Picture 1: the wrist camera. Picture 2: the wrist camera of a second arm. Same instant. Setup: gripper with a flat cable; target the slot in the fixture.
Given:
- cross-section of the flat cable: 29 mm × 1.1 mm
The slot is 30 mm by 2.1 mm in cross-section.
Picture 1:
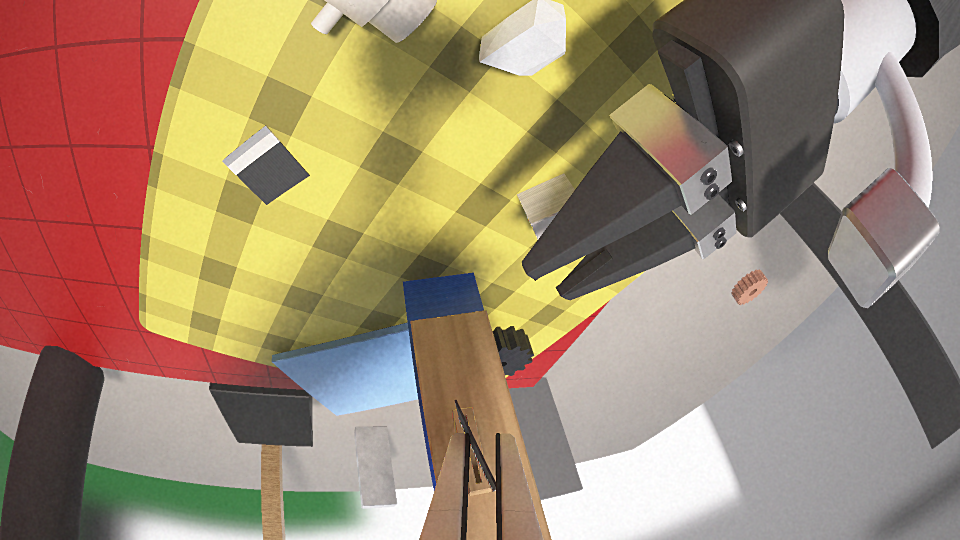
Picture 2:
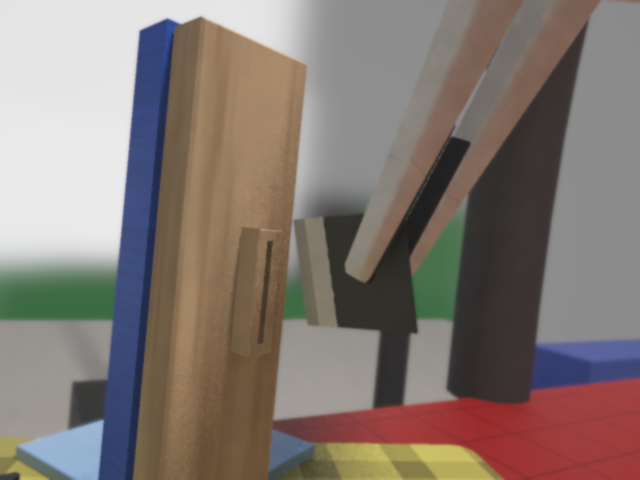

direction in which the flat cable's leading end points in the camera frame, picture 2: [-0.79, 0.04, 0.61]
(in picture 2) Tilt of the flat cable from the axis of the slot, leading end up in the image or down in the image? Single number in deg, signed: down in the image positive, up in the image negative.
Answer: +8
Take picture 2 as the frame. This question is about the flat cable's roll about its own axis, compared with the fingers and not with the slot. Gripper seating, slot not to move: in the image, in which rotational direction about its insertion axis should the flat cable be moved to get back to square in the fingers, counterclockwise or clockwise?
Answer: Clockwise
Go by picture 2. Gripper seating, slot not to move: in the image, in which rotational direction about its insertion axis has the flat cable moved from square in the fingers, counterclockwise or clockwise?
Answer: Counterclockwise
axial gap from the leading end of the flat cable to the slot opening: 13.8 mm
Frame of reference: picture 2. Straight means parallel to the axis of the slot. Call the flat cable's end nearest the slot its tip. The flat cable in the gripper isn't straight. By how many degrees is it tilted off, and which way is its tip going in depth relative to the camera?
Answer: 4°, tip toward the camera
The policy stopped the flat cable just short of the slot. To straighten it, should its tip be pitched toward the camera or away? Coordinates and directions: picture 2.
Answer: Its tip should be pitched away from the camera.
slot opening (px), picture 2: (265, 293)
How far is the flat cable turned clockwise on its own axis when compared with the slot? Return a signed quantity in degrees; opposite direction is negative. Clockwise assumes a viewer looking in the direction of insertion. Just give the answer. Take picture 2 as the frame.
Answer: -13
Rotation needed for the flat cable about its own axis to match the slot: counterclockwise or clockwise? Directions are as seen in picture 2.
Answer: clockwise
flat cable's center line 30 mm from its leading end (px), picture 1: (475, 444)
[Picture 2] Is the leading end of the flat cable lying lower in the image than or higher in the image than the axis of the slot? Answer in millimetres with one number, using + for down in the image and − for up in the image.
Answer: -7.5
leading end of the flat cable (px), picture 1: (476, 456)
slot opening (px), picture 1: (471, 448)
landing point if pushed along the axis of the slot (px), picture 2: (268, 266)
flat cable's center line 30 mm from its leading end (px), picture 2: (400, 272)
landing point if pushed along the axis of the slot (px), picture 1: (475, 465)
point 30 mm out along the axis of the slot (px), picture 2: (345, 311)
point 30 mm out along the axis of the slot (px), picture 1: (473, 423)
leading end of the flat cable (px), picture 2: (301, 272)
